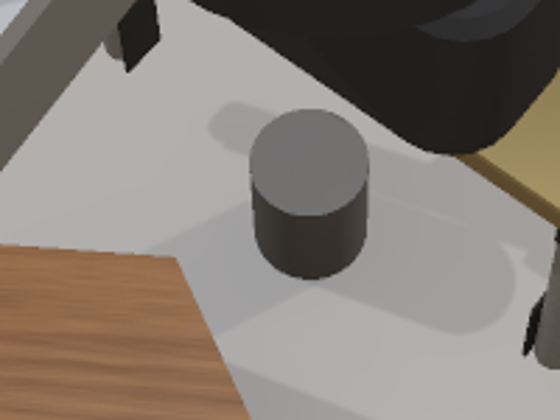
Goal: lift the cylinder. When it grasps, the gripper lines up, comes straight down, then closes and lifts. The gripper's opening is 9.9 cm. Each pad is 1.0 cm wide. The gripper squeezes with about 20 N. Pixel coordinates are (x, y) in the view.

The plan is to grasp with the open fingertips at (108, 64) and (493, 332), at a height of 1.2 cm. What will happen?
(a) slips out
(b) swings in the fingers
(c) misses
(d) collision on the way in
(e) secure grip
e
